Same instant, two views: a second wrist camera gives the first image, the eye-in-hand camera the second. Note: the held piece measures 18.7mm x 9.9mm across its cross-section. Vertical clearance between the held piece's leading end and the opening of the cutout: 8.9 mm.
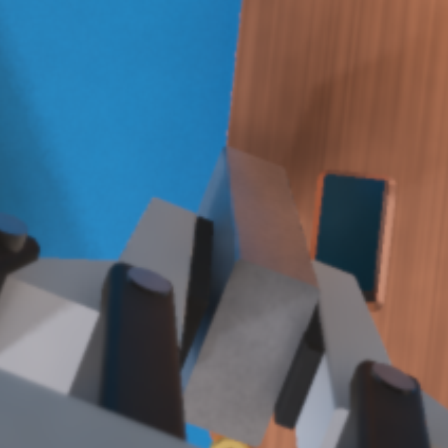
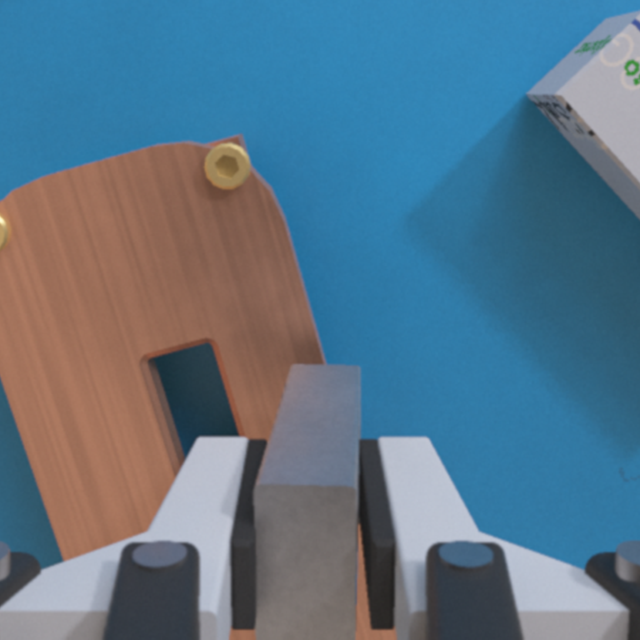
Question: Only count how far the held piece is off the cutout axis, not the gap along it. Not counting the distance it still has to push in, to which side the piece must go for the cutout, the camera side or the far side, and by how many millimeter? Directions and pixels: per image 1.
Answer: To the far side, 9.0 mm.
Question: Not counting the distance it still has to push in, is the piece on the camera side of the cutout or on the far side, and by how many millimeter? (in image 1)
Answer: On the camera side, 9.0 mm.
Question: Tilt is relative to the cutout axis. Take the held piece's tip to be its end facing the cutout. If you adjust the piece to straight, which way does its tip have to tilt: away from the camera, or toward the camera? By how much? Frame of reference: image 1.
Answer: Away from the camera, 2 degrees
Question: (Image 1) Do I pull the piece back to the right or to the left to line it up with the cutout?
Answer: right
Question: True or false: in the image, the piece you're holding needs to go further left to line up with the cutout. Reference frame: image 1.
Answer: False
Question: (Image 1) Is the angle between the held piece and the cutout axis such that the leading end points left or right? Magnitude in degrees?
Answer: left, 3°
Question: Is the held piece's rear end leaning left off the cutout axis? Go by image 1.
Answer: no
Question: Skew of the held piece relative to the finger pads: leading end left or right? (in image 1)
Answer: left
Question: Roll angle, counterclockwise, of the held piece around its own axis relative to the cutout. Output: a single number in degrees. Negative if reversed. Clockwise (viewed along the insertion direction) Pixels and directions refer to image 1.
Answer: -15
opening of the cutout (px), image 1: (351, 240)
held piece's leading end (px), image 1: (231, 216)
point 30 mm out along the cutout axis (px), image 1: (374, 325)
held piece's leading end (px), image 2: (325, 428)
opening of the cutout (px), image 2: (195, 410)
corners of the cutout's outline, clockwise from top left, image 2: (144, 360), (210, 343), (245, 460), (181, 476)
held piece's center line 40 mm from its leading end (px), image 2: (305, 570)
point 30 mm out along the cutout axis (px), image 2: (164, 496)
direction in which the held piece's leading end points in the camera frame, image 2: [0.06, -0.17, 0.98]
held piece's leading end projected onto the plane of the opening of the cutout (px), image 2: (324, 407)
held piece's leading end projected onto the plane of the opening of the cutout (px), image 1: (232, 197)
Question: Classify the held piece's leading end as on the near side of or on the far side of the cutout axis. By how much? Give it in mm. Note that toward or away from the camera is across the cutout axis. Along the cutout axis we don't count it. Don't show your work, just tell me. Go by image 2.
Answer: near side, 3.7 mm
